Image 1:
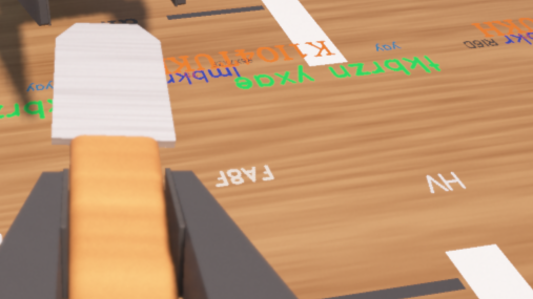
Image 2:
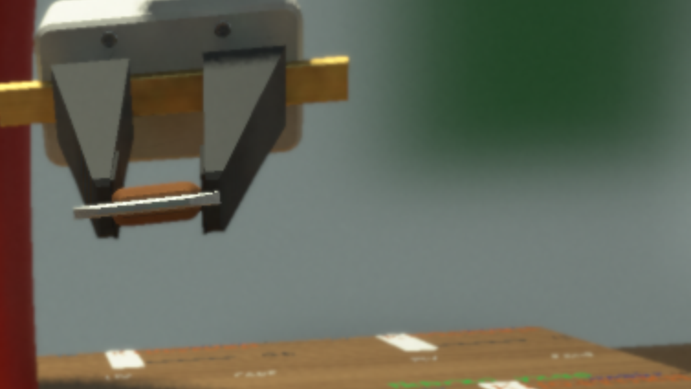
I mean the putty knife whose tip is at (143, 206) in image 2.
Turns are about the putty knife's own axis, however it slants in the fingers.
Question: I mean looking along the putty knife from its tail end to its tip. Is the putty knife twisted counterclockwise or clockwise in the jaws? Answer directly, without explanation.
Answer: Clockwise
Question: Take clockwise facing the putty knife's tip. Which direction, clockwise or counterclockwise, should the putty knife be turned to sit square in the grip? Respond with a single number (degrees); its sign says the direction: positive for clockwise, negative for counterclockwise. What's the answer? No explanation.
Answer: +3
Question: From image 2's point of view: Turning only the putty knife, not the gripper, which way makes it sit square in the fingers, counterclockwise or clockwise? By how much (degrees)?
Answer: Clockwise, 3°
